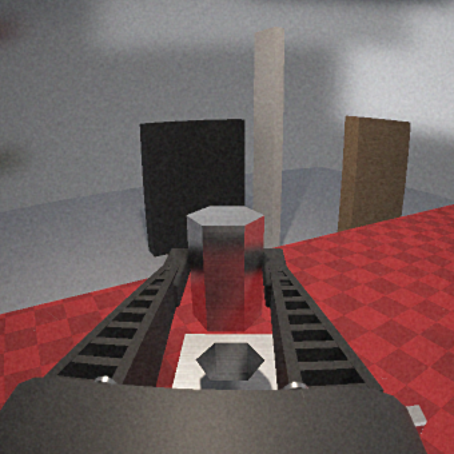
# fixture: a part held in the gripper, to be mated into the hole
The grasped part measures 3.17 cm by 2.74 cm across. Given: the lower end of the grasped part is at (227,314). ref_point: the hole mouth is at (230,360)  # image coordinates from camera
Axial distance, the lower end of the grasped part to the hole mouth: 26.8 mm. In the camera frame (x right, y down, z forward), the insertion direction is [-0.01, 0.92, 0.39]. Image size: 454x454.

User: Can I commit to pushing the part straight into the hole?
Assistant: Yes. It's lined up and straight, so push it straight in.
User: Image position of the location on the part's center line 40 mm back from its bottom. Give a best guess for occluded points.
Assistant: (225,231)
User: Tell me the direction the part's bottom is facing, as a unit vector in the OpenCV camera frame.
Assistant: [-0.01, 0.92, 0.38]
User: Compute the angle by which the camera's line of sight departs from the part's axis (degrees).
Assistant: 57.9 degrees
